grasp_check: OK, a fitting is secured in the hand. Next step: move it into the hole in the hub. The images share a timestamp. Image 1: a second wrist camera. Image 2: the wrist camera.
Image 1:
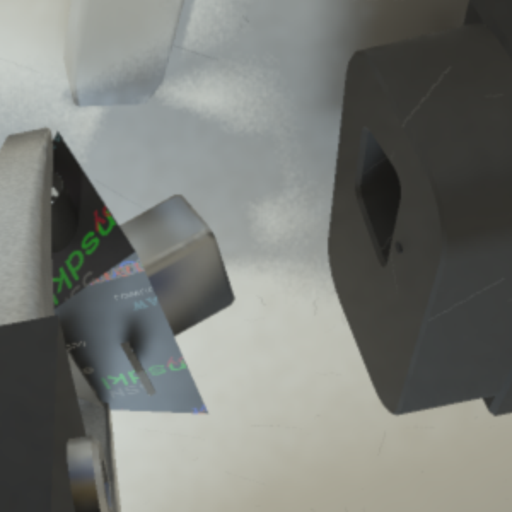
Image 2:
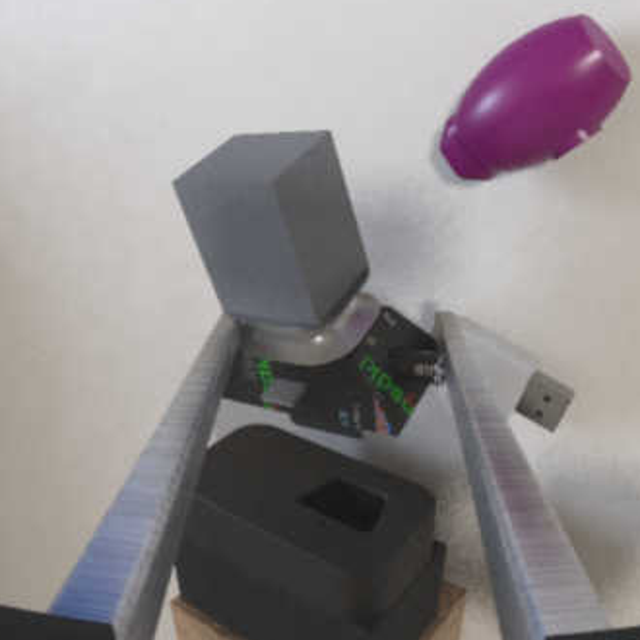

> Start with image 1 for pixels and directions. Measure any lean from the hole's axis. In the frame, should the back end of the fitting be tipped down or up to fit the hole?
up
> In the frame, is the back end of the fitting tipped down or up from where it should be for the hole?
down
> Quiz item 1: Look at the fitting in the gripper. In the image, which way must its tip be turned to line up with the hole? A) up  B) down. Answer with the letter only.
B
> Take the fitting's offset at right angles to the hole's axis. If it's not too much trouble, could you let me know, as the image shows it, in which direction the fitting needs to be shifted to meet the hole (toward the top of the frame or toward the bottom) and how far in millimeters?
Toward the top of the frame, 2 mm
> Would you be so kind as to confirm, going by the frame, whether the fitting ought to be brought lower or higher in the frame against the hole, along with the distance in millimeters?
Higher, 2 mm
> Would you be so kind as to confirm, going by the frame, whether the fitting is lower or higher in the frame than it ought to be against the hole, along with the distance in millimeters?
Lower, 2 mm
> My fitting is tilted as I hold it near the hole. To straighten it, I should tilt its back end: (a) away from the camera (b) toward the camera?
a
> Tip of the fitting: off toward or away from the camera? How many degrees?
Away, 3°
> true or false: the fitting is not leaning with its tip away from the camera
false
